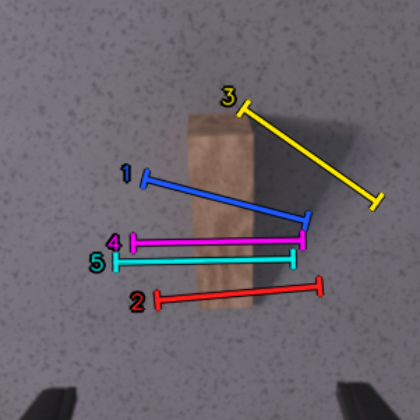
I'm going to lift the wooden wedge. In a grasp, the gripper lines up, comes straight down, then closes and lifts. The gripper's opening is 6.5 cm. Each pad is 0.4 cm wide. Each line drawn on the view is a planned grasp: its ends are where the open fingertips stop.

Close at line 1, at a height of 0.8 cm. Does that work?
Yes
